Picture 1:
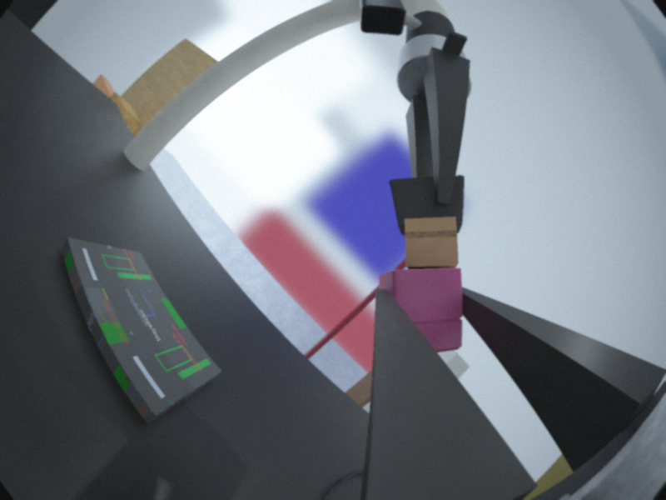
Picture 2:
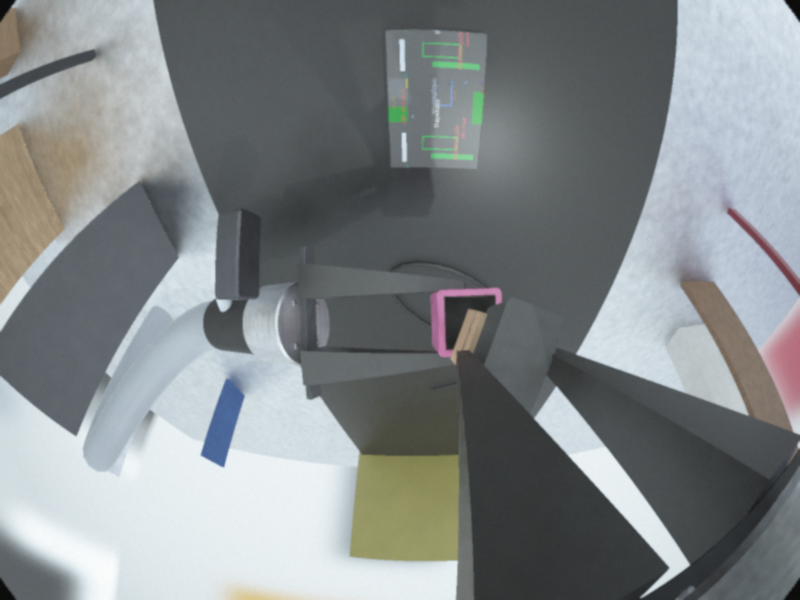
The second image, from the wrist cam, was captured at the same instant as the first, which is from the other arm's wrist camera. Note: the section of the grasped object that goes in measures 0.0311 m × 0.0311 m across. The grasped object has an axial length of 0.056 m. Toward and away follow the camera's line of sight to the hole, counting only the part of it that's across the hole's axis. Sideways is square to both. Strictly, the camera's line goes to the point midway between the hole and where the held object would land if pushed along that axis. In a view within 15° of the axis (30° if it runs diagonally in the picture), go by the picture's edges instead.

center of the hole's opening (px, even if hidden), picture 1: (417, 271)
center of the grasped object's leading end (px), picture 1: (431, 269)
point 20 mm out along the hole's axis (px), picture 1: (415, 238)
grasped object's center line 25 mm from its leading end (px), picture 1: (430, 231)
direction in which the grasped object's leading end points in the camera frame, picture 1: [-0.05, 0.98, -0.19]
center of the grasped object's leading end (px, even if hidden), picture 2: (482, 341)
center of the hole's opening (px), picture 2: (471, 322)
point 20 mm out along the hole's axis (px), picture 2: (479, 324)
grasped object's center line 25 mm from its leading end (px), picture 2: (495, 349)
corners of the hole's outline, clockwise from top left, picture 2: (444, 297), (494, 295), (496, 346), (446, 349)
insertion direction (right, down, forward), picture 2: [0.01, 0.02, 1.00]
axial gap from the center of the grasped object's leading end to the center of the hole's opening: 2 mm
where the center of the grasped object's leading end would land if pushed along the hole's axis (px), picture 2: (481, 341)
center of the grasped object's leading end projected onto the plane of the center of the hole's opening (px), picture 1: (431, 272)
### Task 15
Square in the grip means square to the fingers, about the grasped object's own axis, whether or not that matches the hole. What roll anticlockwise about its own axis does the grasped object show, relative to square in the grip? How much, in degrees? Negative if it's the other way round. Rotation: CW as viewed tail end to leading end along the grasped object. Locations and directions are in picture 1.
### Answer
-22
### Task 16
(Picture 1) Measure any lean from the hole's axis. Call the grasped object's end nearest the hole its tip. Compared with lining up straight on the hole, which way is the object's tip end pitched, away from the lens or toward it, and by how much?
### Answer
Toward the lens, 3°
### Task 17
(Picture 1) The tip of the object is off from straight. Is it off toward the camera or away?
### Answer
toward
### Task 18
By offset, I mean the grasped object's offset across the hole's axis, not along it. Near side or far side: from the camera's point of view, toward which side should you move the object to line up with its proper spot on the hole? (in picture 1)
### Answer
Near side
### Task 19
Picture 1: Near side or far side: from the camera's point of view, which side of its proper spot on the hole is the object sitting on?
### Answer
Far side
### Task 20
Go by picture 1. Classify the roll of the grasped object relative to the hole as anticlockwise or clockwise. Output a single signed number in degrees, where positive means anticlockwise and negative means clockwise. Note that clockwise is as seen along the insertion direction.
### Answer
-22
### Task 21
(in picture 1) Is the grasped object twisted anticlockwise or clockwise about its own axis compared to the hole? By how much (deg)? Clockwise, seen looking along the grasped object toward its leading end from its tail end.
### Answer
22° clockwise
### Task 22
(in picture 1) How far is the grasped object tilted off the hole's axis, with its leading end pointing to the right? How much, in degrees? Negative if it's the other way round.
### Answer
-2
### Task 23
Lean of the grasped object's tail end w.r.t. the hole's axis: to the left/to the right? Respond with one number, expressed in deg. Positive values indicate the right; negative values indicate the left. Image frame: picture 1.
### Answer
2
